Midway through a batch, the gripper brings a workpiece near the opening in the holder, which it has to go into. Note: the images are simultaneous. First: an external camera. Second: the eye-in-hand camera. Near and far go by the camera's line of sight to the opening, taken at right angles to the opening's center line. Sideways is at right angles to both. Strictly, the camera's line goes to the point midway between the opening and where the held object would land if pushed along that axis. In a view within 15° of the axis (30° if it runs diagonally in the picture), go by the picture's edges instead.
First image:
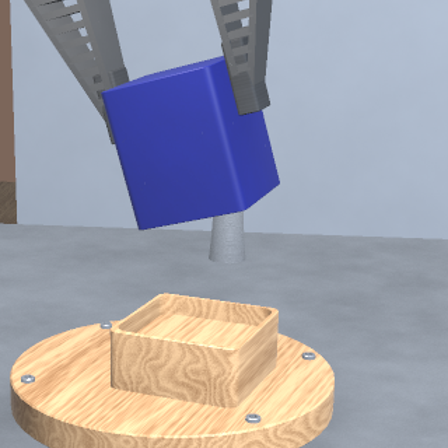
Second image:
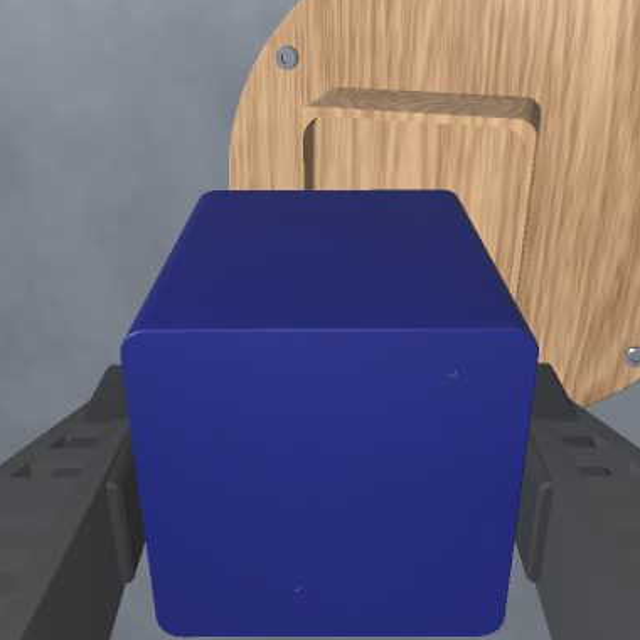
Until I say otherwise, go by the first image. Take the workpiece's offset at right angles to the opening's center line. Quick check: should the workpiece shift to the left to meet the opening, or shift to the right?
It should shift to the left.
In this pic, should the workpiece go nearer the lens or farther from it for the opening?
Farther
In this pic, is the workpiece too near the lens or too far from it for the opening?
Too near
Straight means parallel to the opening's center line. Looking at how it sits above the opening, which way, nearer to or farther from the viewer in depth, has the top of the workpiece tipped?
Away from the viewer
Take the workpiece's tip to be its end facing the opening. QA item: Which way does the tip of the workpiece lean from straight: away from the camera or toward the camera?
The tip leans 4° toward the camera.
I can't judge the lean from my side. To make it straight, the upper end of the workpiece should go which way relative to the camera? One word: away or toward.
toward
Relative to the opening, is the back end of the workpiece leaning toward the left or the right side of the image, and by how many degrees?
Toward the left side, 16 degrees
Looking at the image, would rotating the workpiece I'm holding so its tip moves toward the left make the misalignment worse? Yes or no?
No
